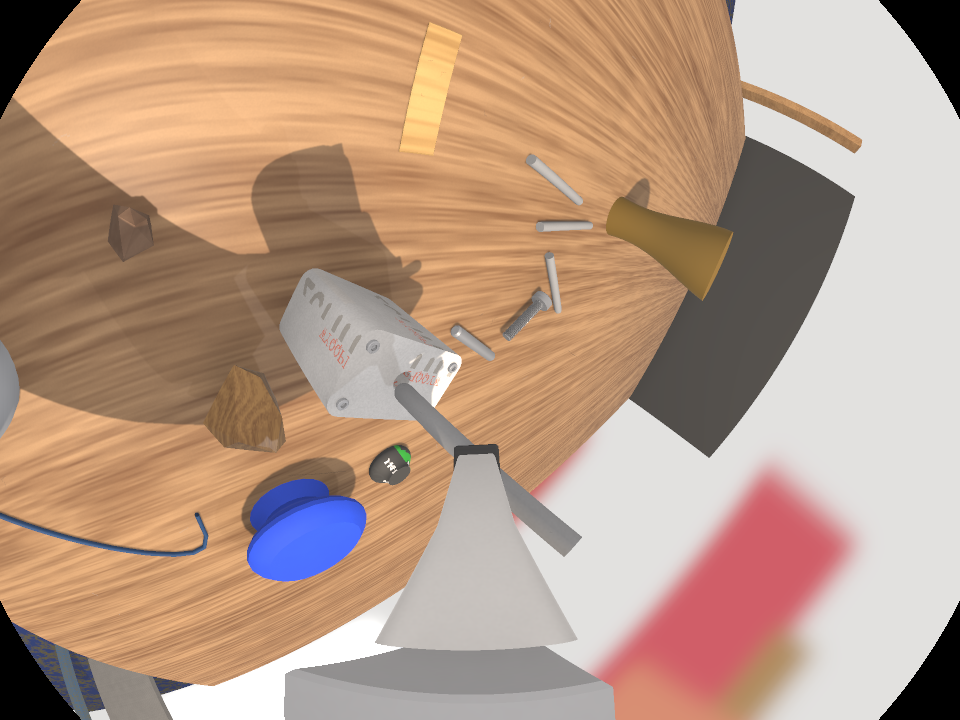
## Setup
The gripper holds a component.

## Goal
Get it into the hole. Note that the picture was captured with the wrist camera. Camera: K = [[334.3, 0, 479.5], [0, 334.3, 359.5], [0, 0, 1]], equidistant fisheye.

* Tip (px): (398, 387)
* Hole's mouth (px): (403, 381)
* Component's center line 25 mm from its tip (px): (445, 433)
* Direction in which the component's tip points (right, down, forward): [-0.69, -0.50, 0.53]
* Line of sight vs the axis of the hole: 52.9°
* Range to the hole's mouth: 11.7 cm
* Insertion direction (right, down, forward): [-0.69, -0.53, 0.49]
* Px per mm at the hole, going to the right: 2.9
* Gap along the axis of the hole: 2.7 mm
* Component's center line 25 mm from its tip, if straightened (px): (446, 435)
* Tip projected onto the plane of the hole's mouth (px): (394, 383)
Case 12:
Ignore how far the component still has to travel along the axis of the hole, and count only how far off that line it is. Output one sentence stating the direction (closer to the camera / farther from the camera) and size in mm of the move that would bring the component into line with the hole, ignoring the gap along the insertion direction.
Move it 2.6 mm farther from the camera.
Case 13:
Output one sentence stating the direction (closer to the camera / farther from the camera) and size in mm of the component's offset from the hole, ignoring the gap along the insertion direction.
The component is 2.6 mm closer to the camera.
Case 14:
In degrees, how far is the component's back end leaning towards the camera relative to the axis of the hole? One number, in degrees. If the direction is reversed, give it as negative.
2.5
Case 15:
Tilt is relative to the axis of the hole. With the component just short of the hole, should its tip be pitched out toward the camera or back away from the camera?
Out toward the camera
